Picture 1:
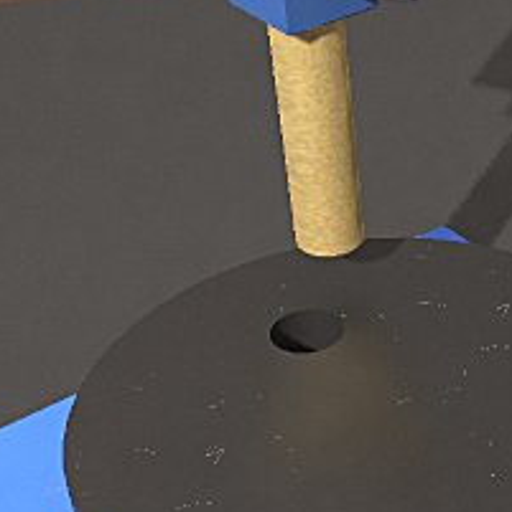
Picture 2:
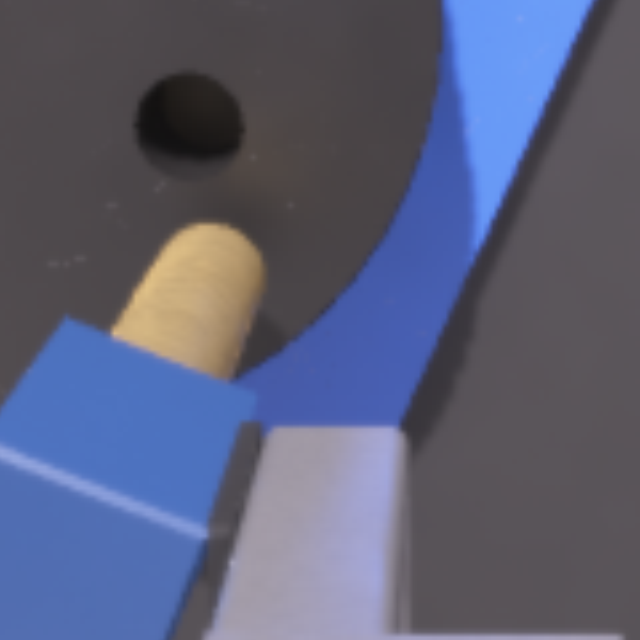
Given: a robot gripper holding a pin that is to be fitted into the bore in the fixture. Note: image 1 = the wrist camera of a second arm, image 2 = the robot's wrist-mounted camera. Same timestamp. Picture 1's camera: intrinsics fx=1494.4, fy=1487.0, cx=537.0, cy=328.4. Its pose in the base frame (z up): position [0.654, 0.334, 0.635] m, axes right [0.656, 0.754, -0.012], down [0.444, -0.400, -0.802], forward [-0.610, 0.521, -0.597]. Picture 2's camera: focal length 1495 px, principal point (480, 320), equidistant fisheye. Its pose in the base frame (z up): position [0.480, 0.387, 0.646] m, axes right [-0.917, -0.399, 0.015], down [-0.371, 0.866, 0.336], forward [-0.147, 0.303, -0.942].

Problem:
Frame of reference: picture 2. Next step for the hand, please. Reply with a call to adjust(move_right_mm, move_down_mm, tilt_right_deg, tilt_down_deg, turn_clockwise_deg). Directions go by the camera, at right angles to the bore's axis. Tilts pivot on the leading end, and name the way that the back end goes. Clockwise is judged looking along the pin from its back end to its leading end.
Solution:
adjust(-2.9, -13.0, 0, 0, 0)
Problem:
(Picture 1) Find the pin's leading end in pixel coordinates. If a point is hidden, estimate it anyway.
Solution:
(330, 241)
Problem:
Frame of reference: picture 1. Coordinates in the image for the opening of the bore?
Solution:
(306, 331)
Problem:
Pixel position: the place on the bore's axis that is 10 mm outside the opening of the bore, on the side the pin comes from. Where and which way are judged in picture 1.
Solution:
(299, 277)
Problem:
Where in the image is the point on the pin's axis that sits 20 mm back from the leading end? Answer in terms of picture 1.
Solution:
(318, 129)
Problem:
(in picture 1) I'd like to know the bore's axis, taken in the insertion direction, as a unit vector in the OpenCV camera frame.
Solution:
[0.01, 0.80, 0.60]
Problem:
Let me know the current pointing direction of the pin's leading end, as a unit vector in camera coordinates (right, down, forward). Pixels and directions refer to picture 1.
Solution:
[0.01, 0.80, 0.60]
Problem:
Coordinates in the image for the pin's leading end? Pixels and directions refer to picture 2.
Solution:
(212, 274)
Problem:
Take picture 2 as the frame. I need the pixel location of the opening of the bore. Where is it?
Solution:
(189, 127)
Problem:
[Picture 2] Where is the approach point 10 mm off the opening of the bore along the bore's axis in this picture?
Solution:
(170, 150)
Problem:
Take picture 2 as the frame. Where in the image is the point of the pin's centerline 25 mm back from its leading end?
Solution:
(166, 367)
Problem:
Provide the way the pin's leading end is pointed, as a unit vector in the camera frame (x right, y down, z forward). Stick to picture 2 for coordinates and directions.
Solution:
[-0.02, -0.34, 0.94]
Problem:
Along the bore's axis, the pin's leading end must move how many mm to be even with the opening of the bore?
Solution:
7.8 mm
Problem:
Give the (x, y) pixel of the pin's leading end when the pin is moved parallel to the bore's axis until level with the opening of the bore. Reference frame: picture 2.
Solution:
(223, 251)
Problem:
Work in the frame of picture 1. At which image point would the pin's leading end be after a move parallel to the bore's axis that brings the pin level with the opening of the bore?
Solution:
(335, 282)
